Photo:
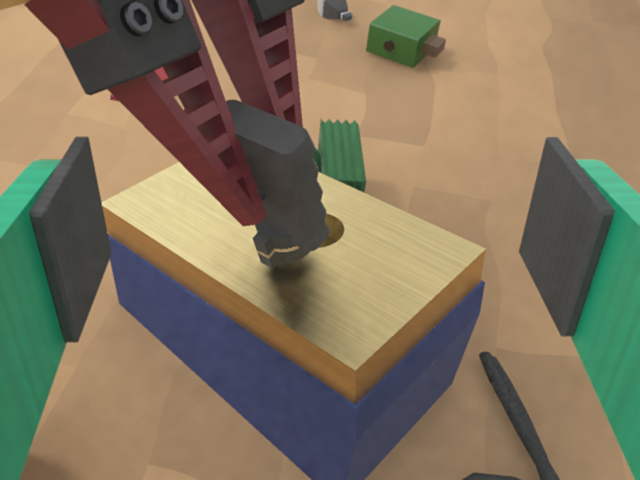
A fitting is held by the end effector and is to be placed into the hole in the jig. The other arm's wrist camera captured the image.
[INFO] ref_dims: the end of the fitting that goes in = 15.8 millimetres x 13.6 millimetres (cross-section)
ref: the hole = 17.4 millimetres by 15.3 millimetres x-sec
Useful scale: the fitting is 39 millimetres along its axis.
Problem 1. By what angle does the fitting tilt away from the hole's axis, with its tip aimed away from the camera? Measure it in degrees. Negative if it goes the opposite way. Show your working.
If it were straight, the fitting would be seen about 52° from end-on
It's seen about 37° from end-on
Its back end leans 52 - 37 = 15° closer to the camera, so its tip points farther from the camera
Answer: 15
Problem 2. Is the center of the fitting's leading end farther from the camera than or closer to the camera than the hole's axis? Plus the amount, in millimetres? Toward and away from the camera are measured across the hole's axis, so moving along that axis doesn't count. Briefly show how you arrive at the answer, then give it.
Tip at (289, 240), hole at (314, 229)
Gap along the axis ≈ 3.2 mm
Pushed straight in, it lands at (289, 250)
Its miss has a component of 19.4 px closer to the camera
Scale that way ≈ 2.45 px/mm
Offset = 19.4 / 2.45 = 7.9 mm
Answer: closer, 7.9 mm
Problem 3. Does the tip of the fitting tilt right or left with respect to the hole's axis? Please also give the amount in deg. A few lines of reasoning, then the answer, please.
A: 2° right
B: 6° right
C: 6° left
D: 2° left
Tip at (289, 240)
30 mm back along its center line: (266, 156)
If it were straight, that would be at (280, 132)
The difference has a component of 14.8 px left
At about 4.71 px/mm, that's 14.8 / 4.71 = 3.1 mm
Its back end leans asin(3.1 / 30) = 6° that way, so its tip points right
Answer: B
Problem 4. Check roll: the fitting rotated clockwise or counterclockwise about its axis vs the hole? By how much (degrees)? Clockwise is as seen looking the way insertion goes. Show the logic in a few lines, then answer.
Across its tip, its midline runs from (270, 262) to (306, 219)
Matched to the hole, that would run from (268, 261) to (309, 220)
So it's rolled about 6° counterclockwise
Answer: counterclockwise, 6°
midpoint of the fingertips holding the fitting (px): (276, 203)
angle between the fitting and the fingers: 34°
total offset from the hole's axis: 10.3 mm
